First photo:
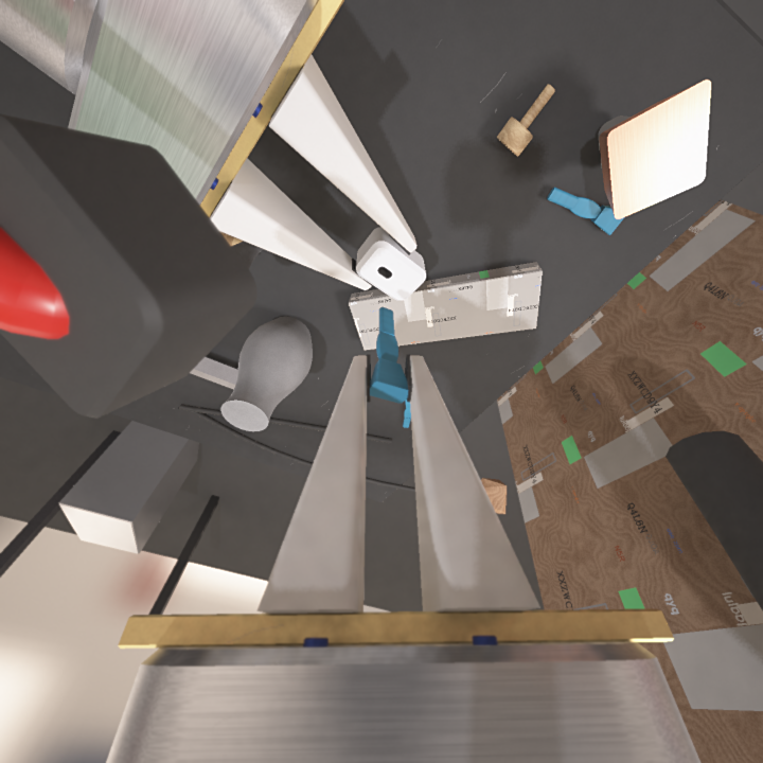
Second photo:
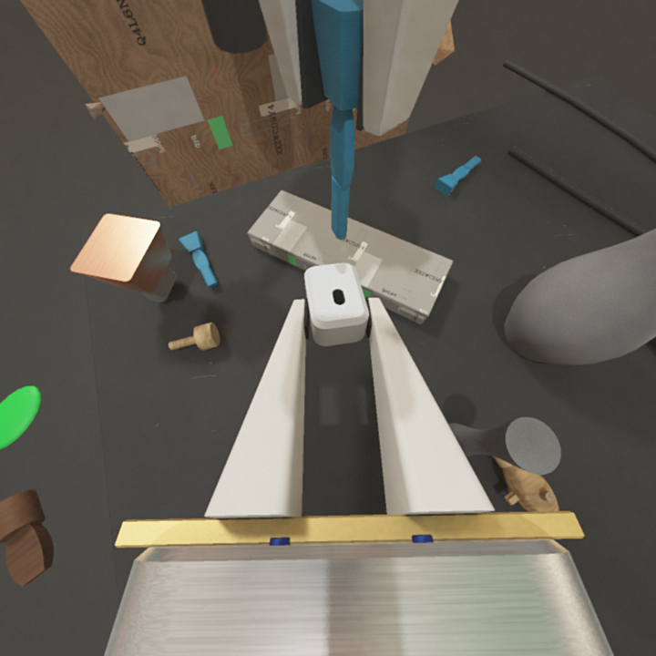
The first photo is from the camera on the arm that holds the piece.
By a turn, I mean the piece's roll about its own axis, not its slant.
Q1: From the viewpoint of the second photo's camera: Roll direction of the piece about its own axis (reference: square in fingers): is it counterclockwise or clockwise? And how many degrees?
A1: Clockwise, 25 deg
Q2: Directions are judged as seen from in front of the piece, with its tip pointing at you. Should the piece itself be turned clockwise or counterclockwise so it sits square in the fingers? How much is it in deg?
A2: Clockwise, 25 deg
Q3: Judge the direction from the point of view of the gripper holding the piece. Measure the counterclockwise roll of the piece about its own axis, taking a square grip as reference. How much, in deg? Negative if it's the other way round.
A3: -25
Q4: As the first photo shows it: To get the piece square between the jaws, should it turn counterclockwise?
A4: Yes
